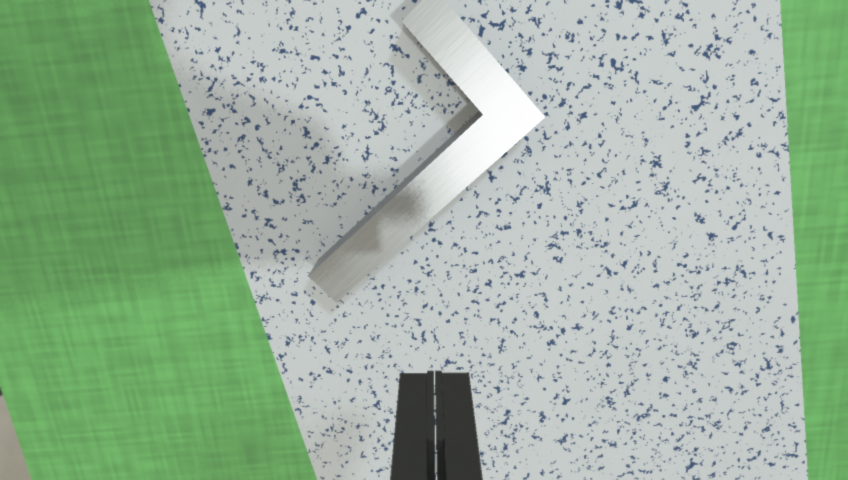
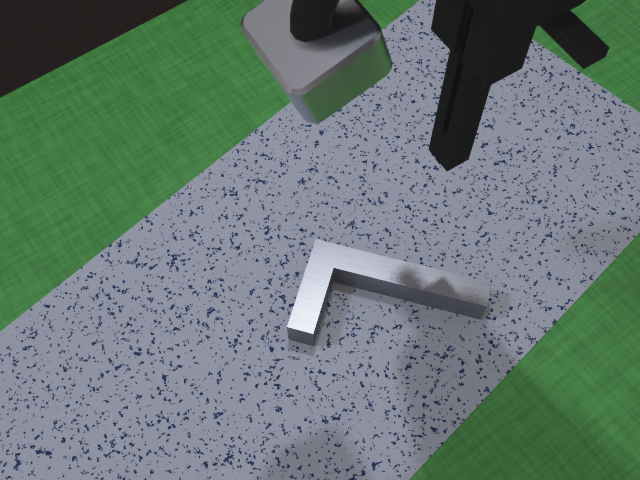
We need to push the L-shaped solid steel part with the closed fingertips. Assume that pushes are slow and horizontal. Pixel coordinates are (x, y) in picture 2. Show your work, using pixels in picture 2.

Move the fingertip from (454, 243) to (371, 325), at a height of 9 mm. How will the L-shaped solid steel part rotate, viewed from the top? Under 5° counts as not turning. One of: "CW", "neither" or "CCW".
Center of mass: (373, 286)
Looking along the push, its line passes 17 mm left of the center of mass.
Pushing on the left turns it clockwise.
Answer: CW
